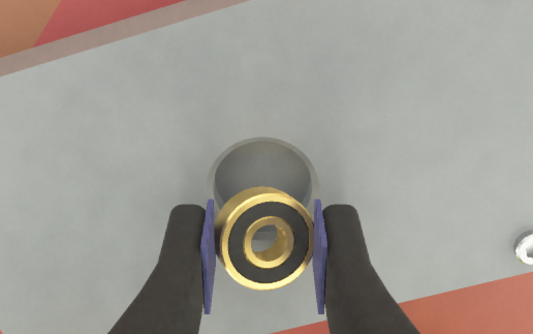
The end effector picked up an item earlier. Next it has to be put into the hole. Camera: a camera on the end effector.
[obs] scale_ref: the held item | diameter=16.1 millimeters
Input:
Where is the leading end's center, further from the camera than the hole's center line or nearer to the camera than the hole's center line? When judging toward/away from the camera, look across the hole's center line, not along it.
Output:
further

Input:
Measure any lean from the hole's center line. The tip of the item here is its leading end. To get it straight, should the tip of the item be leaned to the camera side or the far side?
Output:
Lean it 13° to the camera side.

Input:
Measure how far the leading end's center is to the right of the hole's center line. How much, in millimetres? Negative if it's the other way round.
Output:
-0.4

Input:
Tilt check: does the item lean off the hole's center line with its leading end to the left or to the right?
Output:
left

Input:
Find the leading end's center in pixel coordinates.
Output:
[259, 234]

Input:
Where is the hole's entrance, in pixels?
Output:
[262, 190]

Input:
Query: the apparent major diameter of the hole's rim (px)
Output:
100 px

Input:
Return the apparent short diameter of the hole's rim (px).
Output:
90 px

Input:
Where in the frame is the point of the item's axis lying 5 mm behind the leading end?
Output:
[268, 242]

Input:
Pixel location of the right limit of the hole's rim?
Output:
[312, 191]

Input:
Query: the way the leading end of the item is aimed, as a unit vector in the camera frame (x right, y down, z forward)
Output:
[-0.28, -0.29, 0.91]

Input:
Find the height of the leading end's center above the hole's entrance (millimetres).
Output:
4.1 mm

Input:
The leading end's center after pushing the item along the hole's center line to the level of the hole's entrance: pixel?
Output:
[259, 223]

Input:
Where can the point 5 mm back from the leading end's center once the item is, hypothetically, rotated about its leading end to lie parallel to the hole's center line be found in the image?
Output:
[259, 248]

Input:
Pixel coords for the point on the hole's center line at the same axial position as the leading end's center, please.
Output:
[262, 201]

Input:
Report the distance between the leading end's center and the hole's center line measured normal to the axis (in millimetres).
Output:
6.1 mm
